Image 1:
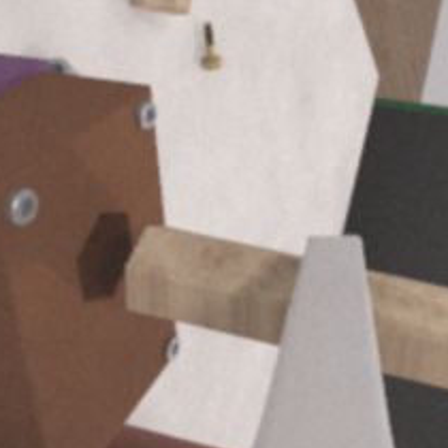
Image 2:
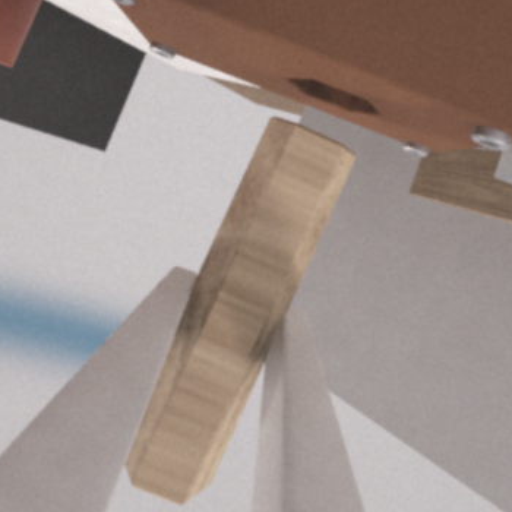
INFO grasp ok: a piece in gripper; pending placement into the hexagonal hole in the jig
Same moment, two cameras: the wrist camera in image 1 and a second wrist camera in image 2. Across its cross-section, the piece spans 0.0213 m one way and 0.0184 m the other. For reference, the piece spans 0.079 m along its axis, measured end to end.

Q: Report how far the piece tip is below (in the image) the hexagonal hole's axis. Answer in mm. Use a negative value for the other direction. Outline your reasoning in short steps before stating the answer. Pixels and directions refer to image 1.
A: Leading end at (145, 265), hexagonal hole at (107, 256)
Gap along the axis ≈ 9.3 mm
Pushed straight in, it lands at (109, 258)
Its miss has a component of 1.9 px toward the bottom of the picture
Scale that way ≈ 4.48 px/mm
Offset = 1.9 / 4.48 = 0.4 mm
Answer: 0.4
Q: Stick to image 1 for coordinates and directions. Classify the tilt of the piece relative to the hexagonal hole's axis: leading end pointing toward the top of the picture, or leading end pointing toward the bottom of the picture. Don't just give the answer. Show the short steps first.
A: Leading end at (145, 265)
50 mm back along its center line: (355, 314)
If it were straight, that would be at (354, 307)
The difference has a component of 6.7 px toward the bottom of the picture
At about 4.84 px/mm, that's 6.7 / 4.84 = 1.4 mm
Its tail end leans asin(1.4 / 50) = 2° that way, so its leading end points toward the top of the picture
Answer: Up
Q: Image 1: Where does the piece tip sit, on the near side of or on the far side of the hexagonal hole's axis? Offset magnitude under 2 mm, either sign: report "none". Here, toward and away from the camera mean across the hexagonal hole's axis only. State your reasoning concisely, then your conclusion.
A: Image 1: leading end at (145, 265), hexagonal hole at (107, 256)
Image 2: leading end at (314, 134), hexagonal hole at (333, 97)
Let g be the gap along the axis, d the offset away from image 1's camera, and s the offset downward in image 1
s ≈ 0.4 mm
In image 1 it looks 8.5 mm out along the axis: 0.86 g + 0.51 d = 8.5
In image 2 it looks -1.0 mm across the axis (right is positive): -0.71 d - 0.71 s = -1.0
Solving: g = 9.3 mm, d = 1.0 mm
Answer: none
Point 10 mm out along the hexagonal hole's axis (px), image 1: (146, 263)
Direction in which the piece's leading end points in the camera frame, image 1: [-0.97, -0.17, 0.19]
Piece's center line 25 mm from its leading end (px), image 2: (268, 237)
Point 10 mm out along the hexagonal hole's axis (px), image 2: (317, 138)
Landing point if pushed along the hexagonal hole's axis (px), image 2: (329, 96)
